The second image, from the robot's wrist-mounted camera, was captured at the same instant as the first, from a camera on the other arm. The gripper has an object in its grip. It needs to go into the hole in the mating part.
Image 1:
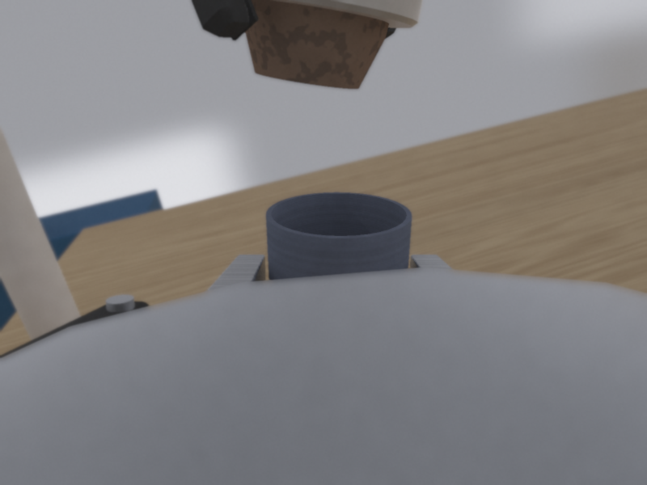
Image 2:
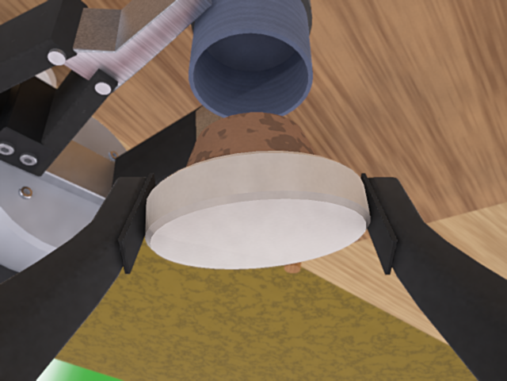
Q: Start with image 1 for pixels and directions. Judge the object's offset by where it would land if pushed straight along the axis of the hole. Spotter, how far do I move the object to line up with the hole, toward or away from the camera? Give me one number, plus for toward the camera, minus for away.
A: +6.5 mm
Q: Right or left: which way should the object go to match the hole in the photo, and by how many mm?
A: Right, 7.5 mm
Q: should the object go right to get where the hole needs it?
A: yes
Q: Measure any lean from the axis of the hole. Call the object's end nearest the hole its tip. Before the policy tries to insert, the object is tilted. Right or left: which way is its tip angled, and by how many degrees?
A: Left, 8 degrees
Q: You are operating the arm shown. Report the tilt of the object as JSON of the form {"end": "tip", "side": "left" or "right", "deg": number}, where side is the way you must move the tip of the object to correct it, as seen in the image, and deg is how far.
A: {"end": "tip", "side": "right", "deg": 8}
